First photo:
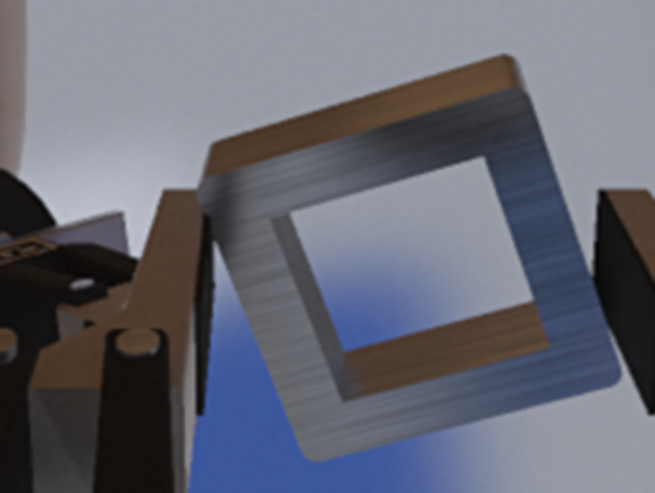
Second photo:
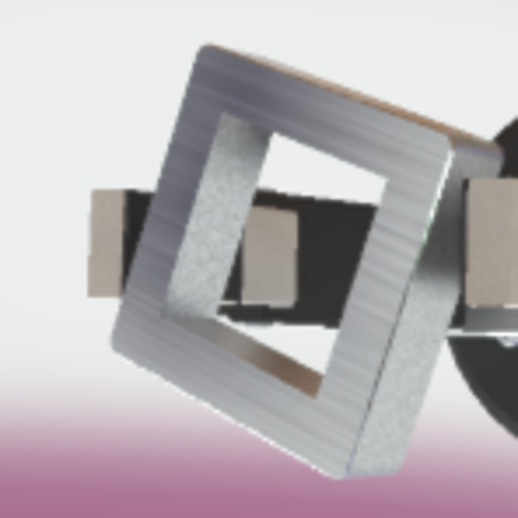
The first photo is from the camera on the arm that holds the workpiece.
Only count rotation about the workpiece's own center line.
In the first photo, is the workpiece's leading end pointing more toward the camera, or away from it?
away
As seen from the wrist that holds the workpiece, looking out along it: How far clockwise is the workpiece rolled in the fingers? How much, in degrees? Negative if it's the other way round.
-20
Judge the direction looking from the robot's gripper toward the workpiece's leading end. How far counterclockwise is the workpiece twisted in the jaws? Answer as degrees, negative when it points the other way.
+20
